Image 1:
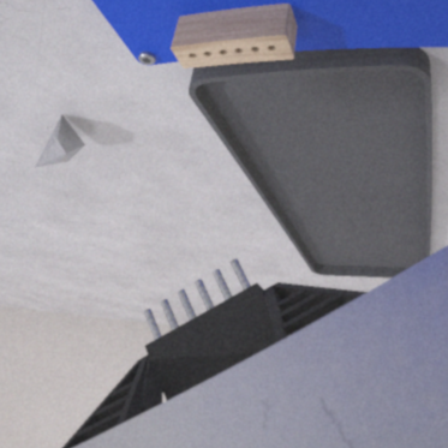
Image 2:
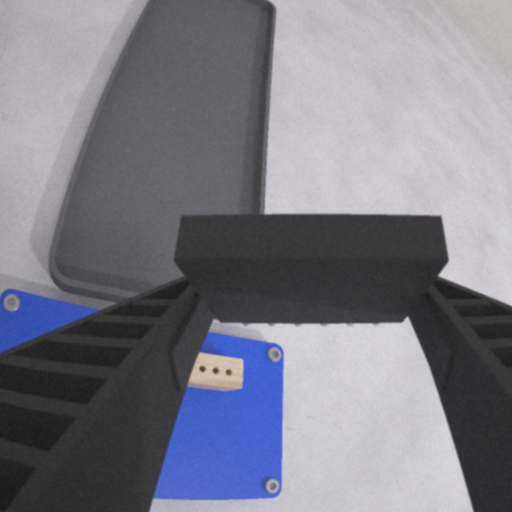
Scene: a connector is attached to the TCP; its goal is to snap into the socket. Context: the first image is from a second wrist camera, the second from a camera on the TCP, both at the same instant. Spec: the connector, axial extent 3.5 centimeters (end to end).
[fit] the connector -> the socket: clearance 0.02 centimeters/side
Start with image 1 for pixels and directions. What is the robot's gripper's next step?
Tilt the connector's back end 30° left and 16° away from the camera, pivoting on its leading end. Then guide it straight in.
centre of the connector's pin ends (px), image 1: (189, 286)
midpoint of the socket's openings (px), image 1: (231, 52)
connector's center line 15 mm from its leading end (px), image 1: (213, 338)
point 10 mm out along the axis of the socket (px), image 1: (226, 77)
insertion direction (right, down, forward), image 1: [0.14, -0.95, 0.27]
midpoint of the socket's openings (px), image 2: (195, 367)
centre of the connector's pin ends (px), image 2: (311, 321)
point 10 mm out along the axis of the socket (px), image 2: (204, 364)
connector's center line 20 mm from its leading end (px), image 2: (311, 284)
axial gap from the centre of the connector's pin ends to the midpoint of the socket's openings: 73 mm
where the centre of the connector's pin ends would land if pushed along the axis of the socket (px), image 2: (195, 367)
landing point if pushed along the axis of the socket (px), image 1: (231, 52)
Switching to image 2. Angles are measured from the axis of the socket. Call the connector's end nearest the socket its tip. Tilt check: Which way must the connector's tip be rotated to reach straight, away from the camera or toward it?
The tip must be rotated 31° toward the camera.
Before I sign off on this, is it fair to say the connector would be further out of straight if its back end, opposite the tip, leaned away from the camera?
No
